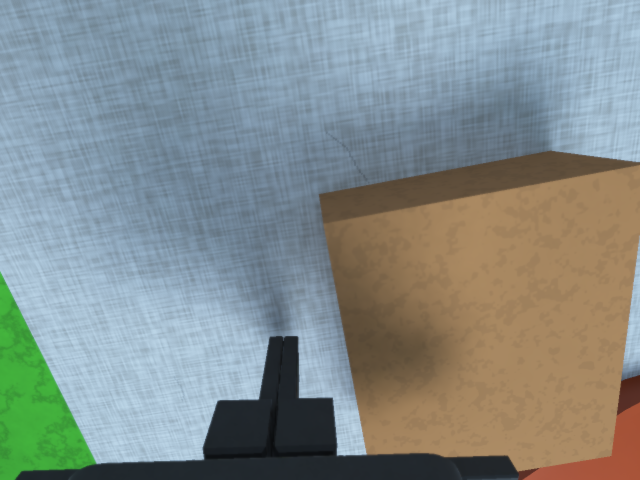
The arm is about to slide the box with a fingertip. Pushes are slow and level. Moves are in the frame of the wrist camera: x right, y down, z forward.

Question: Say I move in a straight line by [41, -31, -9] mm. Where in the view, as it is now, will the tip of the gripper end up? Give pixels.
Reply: [391, 284]

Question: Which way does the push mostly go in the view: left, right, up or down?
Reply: right

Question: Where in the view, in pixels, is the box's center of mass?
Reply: [462, 322]

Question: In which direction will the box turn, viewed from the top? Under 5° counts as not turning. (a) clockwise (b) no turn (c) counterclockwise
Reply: a
